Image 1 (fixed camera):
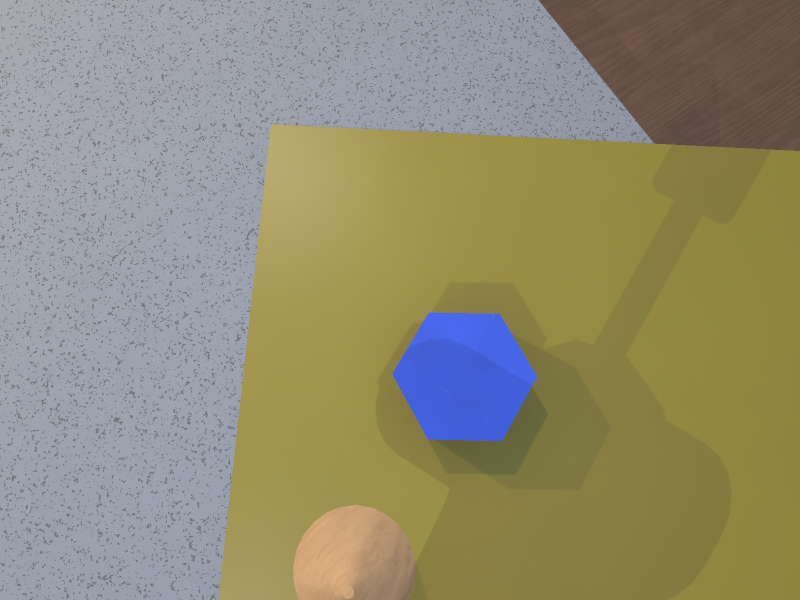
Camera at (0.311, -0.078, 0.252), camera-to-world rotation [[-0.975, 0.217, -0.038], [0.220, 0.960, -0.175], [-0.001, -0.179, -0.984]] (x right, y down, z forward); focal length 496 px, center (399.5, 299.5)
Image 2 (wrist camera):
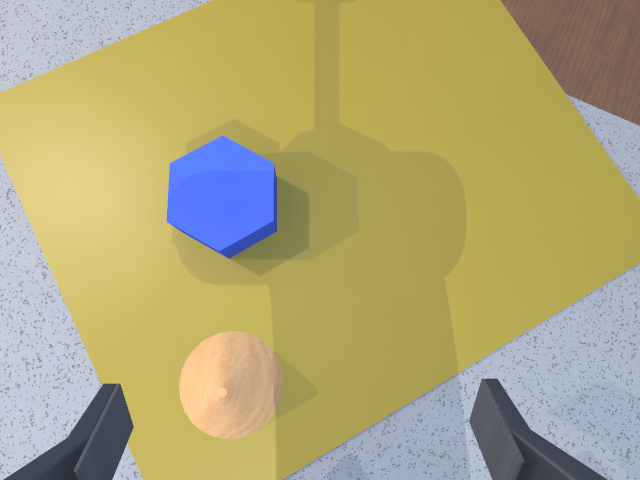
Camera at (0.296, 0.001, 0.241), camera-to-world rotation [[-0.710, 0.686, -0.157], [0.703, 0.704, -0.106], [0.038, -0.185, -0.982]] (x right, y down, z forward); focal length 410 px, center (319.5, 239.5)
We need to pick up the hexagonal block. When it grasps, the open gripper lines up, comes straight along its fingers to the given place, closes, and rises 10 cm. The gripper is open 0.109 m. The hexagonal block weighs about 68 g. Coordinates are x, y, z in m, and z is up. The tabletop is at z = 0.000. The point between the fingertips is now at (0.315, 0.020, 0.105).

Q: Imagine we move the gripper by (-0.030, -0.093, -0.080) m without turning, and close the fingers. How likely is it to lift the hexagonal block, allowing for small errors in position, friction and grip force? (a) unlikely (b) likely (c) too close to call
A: b
